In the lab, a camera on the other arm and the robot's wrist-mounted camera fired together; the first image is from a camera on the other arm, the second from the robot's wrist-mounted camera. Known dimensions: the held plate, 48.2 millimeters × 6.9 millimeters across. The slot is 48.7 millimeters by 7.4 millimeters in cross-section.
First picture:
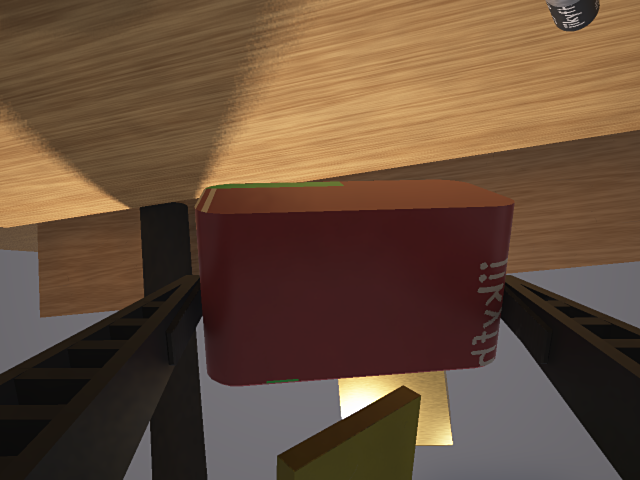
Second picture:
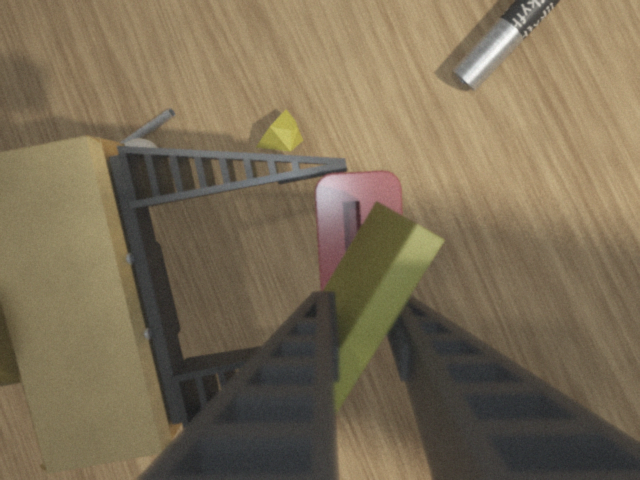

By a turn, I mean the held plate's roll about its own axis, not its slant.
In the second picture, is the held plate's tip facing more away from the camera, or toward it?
away
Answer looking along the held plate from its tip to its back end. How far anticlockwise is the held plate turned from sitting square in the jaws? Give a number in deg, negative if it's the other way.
31
